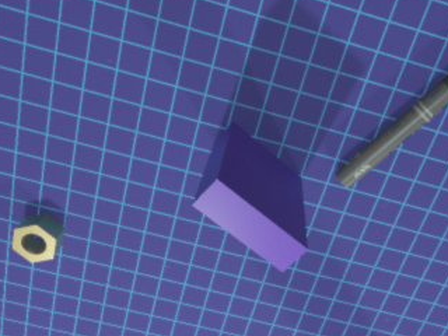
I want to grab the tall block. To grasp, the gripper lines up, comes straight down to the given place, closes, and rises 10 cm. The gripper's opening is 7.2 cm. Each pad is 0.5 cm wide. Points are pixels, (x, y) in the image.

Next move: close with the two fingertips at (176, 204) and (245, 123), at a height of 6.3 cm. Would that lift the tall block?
Yes.
